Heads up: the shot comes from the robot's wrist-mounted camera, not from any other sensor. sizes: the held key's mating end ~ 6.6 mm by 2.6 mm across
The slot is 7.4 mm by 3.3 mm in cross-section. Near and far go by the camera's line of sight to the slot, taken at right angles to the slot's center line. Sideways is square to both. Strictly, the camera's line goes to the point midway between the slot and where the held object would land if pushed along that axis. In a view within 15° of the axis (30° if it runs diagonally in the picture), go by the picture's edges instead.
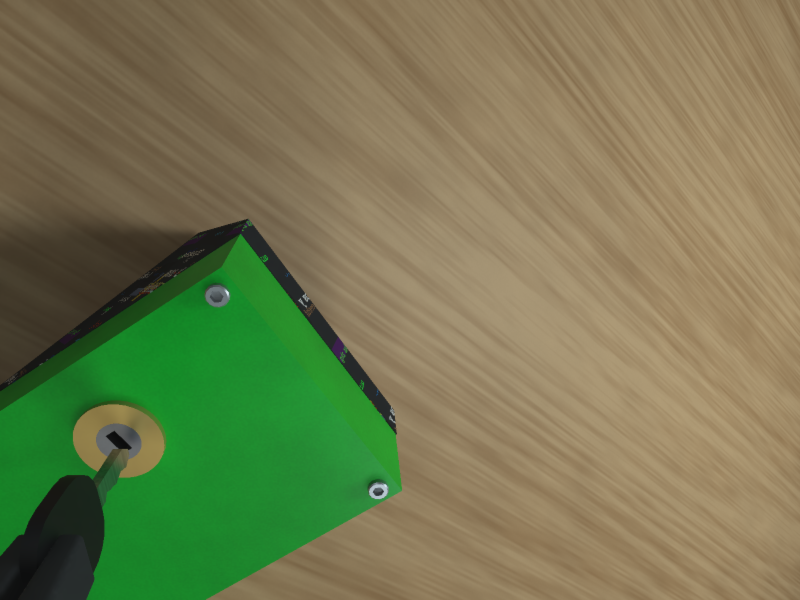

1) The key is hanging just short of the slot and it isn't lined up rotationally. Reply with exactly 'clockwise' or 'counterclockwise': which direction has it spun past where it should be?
clockwise
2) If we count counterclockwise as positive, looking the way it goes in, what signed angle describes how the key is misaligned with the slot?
-32°
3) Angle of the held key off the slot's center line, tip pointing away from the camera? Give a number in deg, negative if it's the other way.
-4
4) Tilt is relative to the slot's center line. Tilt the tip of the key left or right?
Left
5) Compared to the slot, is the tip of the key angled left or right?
Right.
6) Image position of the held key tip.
[124, 451]
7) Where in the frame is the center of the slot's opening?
[118, 442]
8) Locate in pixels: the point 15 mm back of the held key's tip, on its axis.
[100, 488]
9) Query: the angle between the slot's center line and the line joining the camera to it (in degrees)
40
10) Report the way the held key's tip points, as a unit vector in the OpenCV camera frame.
[0.00, -0.42, 0.91]
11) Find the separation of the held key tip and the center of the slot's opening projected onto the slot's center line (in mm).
3
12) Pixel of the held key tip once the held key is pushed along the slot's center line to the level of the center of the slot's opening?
[128, 444]
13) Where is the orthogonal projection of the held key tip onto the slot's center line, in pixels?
[114, 449]
